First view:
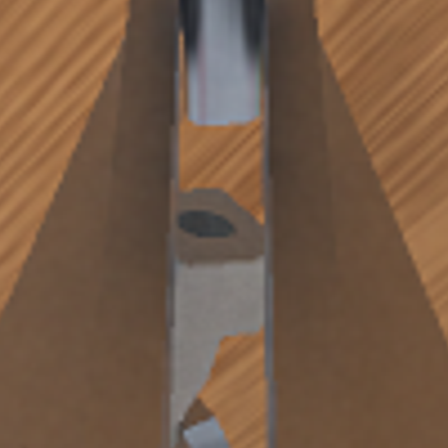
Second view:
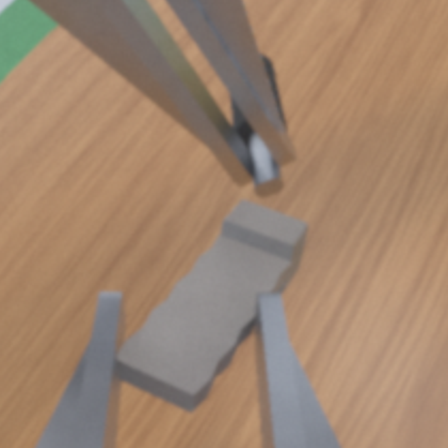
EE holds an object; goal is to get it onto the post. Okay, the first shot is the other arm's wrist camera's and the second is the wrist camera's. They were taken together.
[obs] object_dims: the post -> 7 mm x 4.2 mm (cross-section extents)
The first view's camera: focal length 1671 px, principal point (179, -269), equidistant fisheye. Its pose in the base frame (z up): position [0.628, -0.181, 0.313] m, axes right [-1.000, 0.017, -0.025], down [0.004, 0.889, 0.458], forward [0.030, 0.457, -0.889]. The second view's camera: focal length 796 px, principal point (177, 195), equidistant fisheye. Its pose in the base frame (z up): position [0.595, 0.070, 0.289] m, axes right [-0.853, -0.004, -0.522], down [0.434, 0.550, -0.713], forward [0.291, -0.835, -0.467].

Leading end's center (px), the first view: (204, 224)
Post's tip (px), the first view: (222, 110)
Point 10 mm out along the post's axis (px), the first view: (222, 191)
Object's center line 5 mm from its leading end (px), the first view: (185, 265)
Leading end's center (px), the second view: (270, 234)
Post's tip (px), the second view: (269, 188)
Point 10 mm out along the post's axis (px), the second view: (272, 212)
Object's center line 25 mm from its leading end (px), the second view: (220, 300)
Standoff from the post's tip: 15 mm
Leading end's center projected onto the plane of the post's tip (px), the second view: (264, 195)
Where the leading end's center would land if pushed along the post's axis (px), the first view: (203, 101)
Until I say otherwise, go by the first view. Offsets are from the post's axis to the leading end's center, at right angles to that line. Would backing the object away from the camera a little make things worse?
Yes
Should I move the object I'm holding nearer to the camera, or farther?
I should move it nearer.
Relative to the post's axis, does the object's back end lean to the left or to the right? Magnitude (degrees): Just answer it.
Left, 22.3°
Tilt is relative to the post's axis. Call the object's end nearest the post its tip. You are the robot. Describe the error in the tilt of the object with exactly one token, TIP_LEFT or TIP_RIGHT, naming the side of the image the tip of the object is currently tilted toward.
TIP_RIGHT
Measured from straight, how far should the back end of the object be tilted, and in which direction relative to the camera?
15.5°, away from the camera
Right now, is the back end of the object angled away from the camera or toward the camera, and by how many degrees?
Toward the camera, 15.5 degrees
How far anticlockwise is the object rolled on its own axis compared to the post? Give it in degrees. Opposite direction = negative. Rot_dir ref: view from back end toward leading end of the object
-32.1
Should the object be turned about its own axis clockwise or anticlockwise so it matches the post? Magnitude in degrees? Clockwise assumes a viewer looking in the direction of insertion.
Anticlockwise, 32.1°
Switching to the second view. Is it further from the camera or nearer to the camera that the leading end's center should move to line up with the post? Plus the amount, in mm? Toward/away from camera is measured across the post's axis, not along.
Nearer, 2 mm
